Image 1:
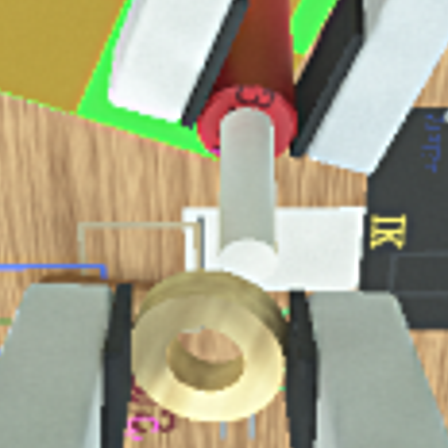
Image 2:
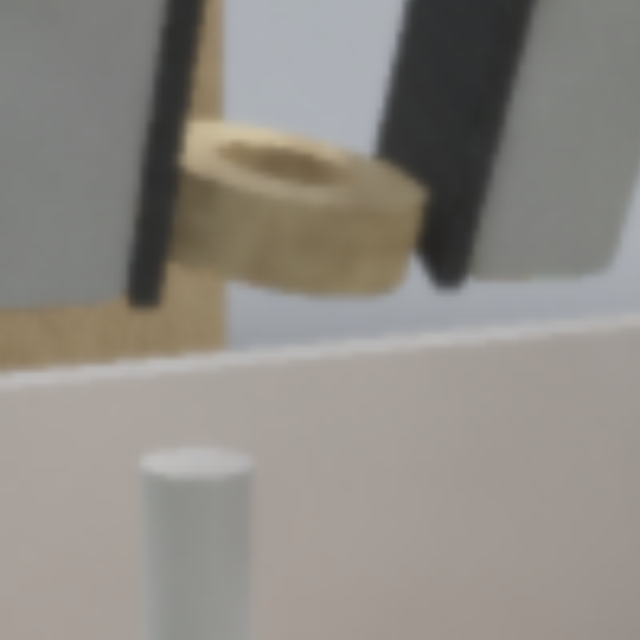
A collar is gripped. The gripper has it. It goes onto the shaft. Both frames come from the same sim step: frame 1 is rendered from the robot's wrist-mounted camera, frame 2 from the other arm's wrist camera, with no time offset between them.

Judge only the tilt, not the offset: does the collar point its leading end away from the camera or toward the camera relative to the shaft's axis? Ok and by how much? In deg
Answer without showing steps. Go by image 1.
Away, 9°
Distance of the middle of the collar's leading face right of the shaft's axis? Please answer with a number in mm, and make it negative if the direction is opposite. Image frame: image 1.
-4
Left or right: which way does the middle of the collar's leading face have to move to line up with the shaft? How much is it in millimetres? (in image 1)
Right, 4 mm
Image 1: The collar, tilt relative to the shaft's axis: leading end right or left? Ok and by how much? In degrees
Right, 9°
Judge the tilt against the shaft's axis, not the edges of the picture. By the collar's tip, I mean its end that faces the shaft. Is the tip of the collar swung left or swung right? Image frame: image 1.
It's swung right.
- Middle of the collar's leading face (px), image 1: (213,331)
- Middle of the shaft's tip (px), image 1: (247,261)
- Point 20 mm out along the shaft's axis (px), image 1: (249,385)
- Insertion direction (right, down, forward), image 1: [0.02, -0.65, 0.76]
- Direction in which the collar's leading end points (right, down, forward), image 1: [0.18, -0.51, 0.84]
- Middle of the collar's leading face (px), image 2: (266,252)
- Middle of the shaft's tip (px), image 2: (196,462)
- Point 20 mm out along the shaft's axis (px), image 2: (197,135)
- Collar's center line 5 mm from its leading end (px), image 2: (283,171)
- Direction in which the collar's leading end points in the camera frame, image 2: [-0.19, 0.88, 0.42]
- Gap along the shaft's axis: 13 mm
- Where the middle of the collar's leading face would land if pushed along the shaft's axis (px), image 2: (264,462)
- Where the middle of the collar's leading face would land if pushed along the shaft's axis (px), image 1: (214,252)
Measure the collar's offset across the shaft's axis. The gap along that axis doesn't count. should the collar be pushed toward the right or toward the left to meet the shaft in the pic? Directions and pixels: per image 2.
toward the left
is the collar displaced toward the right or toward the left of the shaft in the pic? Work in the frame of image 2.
toward the right
